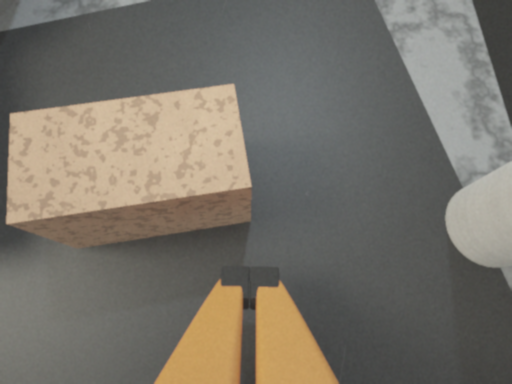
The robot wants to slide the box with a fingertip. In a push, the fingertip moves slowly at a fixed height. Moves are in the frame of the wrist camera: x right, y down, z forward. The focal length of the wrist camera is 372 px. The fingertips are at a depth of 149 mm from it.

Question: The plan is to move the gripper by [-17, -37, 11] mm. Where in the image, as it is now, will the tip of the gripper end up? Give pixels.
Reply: [211, 181]

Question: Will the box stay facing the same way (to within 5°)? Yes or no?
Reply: No
